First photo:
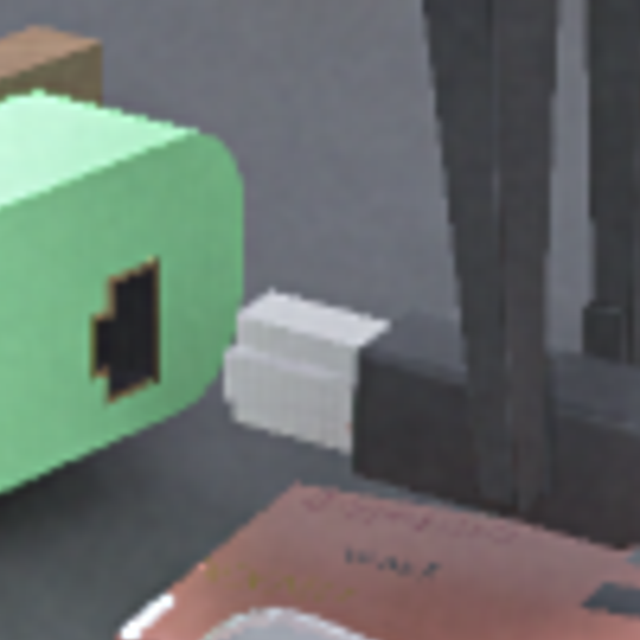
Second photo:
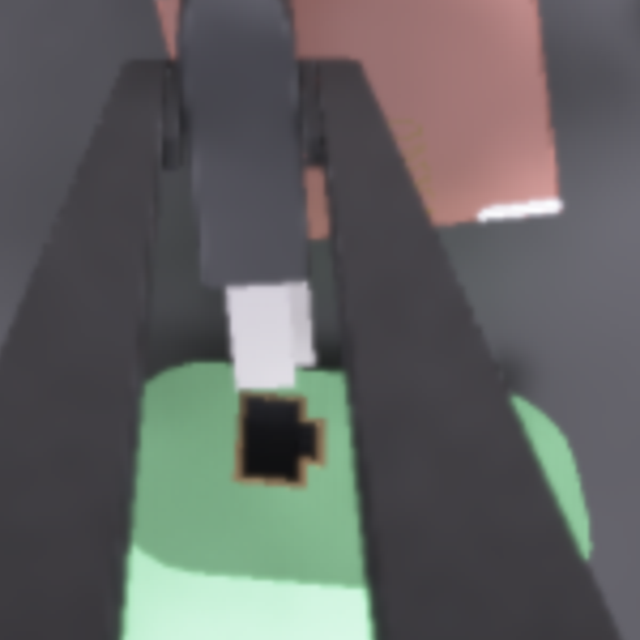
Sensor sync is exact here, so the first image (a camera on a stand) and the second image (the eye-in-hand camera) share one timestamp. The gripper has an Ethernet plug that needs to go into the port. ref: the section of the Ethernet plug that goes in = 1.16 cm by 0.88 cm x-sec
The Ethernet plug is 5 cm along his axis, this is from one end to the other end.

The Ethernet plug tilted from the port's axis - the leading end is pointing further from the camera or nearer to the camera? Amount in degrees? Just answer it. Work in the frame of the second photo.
Nearer, 3°
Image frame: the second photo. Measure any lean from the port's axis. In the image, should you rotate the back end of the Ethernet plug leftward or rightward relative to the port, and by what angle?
Rightward, 7°
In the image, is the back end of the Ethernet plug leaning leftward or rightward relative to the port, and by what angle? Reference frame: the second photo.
Leftward, 7°
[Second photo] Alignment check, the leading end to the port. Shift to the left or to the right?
Right
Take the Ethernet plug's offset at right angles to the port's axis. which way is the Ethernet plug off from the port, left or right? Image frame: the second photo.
left
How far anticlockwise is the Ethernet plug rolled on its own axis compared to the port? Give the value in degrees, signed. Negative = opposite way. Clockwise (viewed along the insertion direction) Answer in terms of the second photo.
3
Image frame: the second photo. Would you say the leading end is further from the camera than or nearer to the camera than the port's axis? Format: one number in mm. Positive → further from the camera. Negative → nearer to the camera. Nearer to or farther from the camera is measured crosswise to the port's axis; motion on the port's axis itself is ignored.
-0.3
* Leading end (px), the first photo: (250, 355)
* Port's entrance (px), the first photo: (131, 331)
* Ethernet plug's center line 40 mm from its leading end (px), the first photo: (607, 453)
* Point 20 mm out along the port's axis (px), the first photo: (288, 375)
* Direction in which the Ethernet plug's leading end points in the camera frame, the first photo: [-0.82, -0.28, 0.50]
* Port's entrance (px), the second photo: (271, 437)
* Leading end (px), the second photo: (265, 352)
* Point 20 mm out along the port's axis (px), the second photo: (281, 313)
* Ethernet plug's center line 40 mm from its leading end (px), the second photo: (238, 49)
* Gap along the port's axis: 13.9 mm
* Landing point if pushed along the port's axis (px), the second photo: (258, 438)
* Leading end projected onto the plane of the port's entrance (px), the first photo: (141, 324)
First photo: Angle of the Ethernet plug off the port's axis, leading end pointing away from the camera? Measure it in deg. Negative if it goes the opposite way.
-8
